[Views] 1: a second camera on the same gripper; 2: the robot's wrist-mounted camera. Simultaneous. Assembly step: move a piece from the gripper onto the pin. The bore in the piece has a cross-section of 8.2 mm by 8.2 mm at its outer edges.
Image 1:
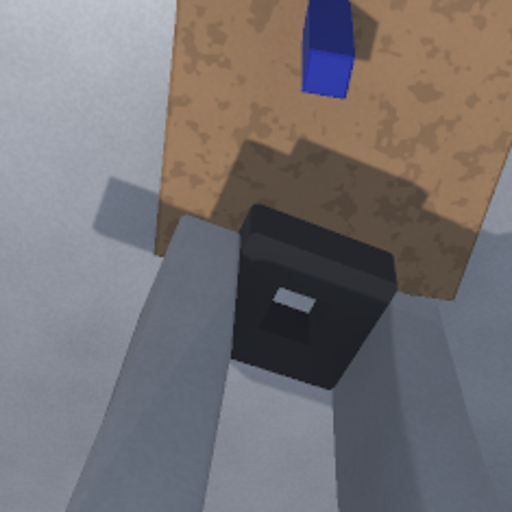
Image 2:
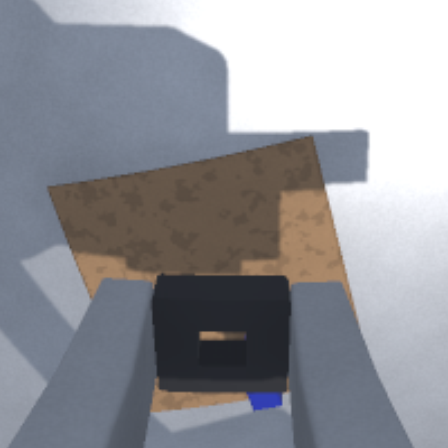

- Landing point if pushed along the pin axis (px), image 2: (223, 298)
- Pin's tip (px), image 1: (327, 75)
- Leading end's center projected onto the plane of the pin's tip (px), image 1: (295, 255)
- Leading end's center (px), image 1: (294, 284)
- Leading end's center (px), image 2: (223, 323)
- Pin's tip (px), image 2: (264, 400)
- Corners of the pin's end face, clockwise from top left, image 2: (248, 394), (274, 390), (280, 406), (255, 410)
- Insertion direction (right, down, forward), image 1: [0.01, -0.65, 0.76]
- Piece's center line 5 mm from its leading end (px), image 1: (294, 305)
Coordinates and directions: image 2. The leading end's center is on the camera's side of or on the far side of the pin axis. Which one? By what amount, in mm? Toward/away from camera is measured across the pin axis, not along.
Camera's side, 29.0 mm
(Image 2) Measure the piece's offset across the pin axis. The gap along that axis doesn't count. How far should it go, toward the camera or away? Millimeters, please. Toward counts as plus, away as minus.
-29.0 mm
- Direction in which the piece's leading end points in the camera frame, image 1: [0.00, -0.66, 0.75]
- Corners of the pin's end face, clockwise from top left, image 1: (312, 53), (351, 60), (343, 97), (304, 90)
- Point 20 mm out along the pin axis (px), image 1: (330, 148)
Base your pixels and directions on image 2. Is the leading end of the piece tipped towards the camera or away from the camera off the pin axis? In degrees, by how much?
0°
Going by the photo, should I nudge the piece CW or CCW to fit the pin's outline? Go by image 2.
Nudge it 14° CCW.
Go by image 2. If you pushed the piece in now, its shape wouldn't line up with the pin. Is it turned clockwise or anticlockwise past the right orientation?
It's turned clockwise past it.
